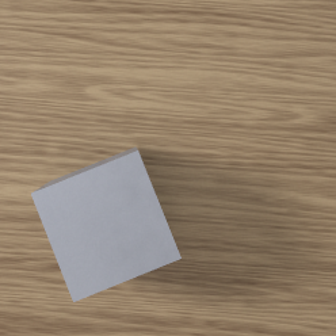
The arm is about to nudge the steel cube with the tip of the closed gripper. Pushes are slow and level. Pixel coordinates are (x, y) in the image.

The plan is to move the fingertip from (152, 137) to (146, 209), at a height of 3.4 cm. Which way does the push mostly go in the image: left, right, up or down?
down

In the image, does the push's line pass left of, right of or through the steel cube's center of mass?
Right of it

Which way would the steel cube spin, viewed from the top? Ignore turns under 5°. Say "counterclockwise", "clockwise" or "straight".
clockwise
